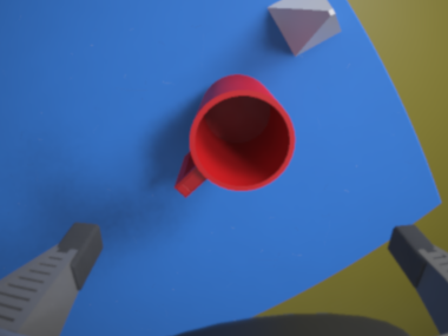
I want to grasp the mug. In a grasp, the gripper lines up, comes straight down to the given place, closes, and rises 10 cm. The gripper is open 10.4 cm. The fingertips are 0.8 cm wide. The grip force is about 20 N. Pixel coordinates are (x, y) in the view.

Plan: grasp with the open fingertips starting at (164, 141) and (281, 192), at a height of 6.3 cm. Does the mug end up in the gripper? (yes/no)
yes
